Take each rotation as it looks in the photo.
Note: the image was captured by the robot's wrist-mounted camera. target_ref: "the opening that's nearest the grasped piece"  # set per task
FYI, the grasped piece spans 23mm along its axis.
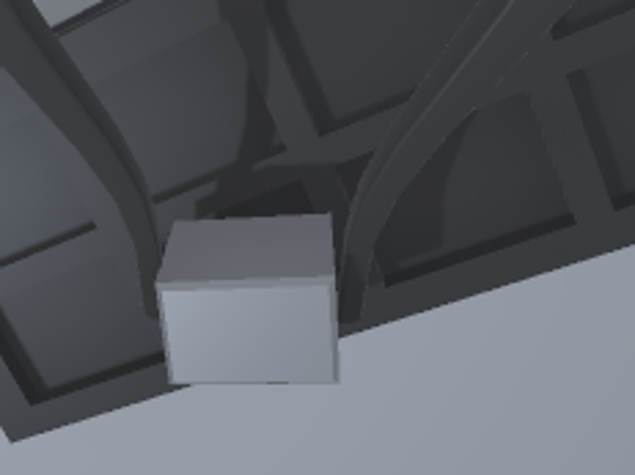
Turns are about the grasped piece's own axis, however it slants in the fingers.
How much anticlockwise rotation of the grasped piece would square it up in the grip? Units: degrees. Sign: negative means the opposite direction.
-5
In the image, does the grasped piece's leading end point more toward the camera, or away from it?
Away
